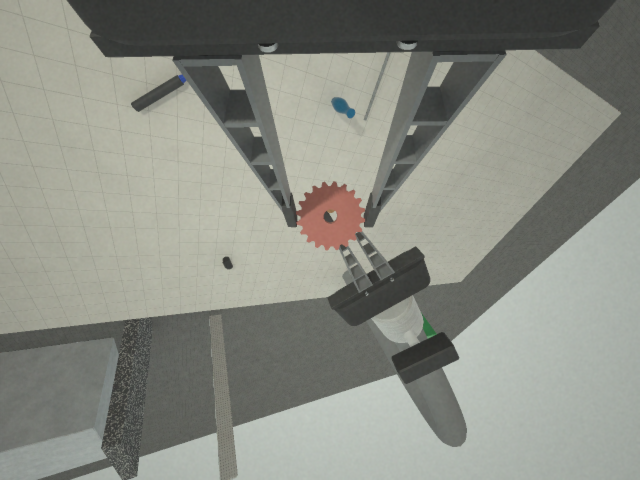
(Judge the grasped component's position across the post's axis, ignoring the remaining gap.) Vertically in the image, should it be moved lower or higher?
Higher
